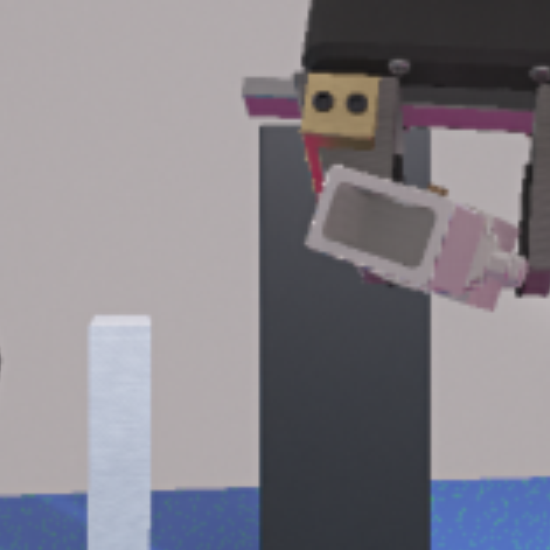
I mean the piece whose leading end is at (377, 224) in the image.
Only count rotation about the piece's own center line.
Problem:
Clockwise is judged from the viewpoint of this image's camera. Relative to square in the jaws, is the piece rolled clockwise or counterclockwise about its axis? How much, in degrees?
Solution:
15 deg clockwise

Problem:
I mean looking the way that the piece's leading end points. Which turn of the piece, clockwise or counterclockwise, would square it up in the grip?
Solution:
clockwise

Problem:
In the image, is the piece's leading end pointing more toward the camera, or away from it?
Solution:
toward

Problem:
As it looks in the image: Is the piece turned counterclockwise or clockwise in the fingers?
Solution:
clockwise
